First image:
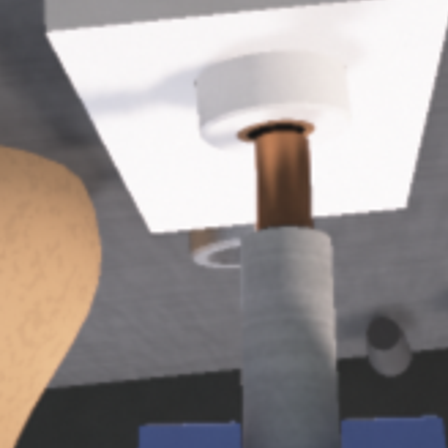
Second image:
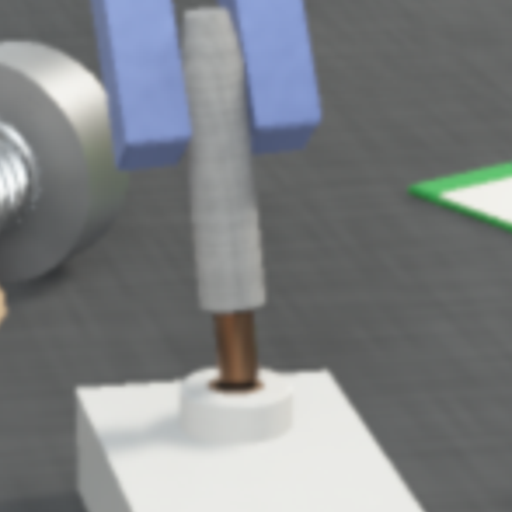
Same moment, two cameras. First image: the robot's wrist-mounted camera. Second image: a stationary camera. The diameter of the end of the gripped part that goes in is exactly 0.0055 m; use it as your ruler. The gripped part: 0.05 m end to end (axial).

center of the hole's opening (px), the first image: (276, 132)
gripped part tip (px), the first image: (282, 135)
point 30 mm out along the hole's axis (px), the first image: (306, 442)
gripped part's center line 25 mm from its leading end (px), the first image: (289, 387)
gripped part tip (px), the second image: (239, 382)
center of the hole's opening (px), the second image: (235, 385)
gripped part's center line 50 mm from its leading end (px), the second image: (206, 15)
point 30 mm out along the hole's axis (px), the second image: (234, 171)
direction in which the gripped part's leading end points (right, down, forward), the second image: [0.11, 0.97, 0.20]
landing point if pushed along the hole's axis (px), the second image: (239, 385)
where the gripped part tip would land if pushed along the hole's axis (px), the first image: (281, 131)
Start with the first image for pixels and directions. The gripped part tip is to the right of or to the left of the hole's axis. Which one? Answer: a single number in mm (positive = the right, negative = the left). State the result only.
0.5
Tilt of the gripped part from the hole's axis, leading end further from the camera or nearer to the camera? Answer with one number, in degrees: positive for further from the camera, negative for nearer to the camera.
6
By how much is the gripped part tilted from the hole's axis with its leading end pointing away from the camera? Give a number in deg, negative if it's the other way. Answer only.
6
